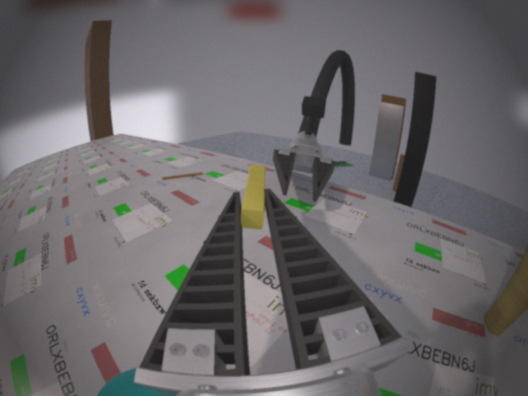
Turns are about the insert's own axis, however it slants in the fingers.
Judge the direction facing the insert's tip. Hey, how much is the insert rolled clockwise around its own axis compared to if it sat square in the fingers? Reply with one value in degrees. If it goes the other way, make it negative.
-10
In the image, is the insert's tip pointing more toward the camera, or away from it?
Away
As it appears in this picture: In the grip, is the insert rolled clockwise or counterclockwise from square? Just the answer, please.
Clockwise
